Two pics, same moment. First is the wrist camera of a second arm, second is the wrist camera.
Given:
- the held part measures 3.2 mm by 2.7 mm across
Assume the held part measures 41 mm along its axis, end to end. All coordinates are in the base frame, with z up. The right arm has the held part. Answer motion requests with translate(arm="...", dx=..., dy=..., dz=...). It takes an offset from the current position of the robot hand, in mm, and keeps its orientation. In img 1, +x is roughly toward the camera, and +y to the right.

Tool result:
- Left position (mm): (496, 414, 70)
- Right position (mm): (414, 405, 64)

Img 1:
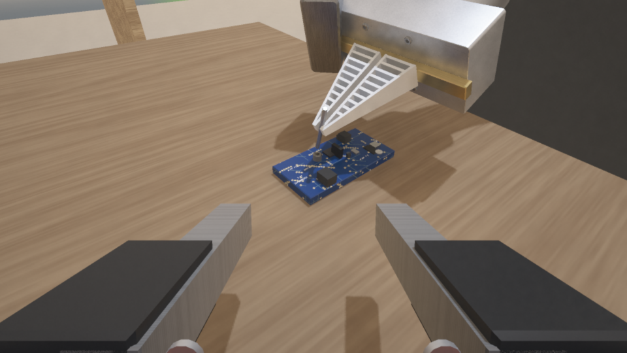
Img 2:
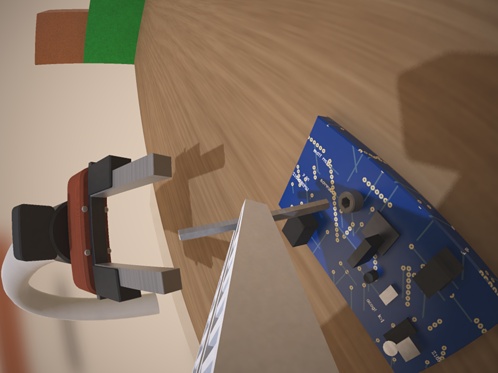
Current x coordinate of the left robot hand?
496 mm
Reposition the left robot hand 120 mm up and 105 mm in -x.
translate(arm="left", dx=-105, dy=0, dz=120)
